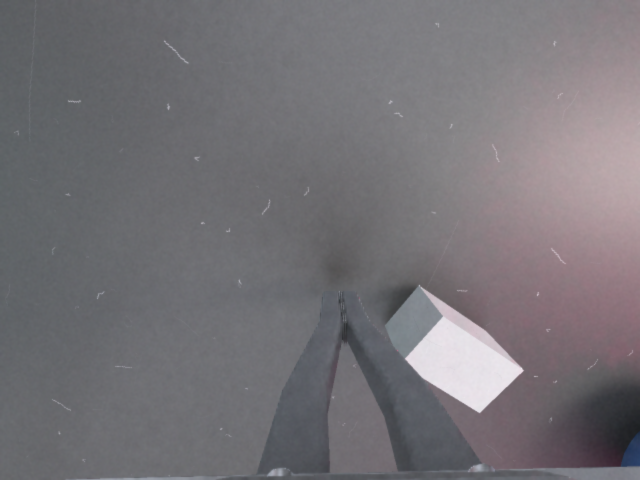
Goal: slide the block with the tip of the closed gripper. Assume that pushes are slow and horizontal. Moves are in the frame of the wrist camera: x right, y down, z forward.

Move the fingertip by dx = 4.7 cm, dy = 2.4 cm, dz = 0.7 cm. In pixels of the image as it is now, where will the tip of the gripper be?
[430, 345]

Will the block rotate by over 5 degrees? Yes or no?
Yes
